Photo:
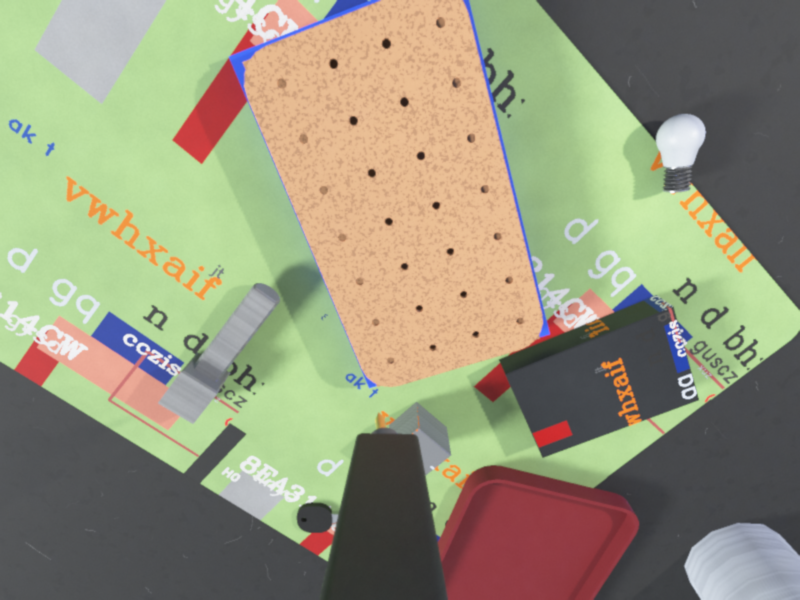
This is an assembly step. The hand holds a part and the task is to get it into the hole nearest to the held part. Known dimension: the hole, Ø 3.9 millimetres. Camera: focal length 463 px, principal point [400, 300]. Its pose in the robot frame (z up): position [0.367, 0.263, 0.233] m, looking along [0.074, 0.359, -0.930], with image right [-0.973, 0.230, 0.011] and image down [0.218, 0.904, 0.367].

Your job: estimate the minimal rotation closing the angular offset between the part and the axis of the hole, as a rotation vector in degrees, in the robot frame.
[-4, 8, 0]

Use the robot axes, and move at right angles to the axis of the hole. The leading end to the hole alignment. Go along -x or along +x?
+x

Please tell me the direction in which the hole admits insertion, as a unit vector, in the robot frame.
[0.00, 0.00, -1.00]

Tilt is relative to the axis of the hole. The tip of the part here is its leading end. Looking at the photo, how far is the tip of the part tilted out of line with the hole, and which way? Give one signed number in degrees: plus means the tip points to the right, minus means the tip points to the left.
-6°

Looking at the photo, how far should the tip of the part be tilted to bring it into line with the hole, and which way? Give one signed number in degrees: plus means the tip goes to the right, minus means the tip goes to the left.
6°

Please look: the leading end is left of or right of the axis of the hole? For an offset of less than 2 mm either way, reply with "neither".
Right

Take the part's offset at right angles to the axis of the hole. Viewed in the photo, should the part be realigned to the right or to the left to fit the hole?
Left

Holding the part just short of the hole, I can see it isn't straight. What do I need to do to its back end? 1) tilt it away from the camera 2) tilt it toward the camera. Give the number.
1

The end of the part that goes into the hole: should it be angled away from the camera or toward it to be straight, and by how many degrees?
Toward the camera, 7°

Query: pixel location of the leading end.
[378, 412]

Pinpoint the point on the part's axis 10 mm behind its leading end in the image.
[381, 428]

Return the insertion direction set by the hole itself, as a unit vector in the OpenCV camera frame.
[-0.01, -0.37, 0.93]

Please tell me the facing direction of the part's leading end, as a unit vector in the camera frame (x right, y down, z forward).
[-0.13, -0.26, 0.96]

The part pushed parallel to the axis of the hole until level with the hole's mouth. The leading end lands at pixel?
[383, 322]

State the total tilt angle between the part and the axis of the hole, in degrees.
9 degrees
